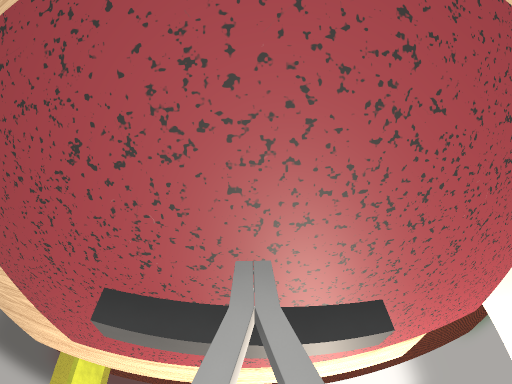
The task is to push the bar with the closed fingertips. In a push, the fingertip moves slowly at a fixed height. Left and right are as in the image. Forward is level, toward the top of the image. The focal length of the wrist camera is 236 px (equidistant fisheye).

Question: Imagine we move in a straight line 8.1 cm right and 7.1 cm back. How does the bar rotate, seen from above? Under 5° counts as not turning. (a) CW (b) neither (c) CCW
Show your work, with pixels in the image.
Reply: The push goes from (253, 271) to (354, 318).
In the image, it goes mostly right.
The center of mass is at (246, 333). Projected to the push's height, it's at (246, 322).
The push's line passes above the center of mass.
Pushing right, above the center of mass, turns it clockwise.
Answer: a
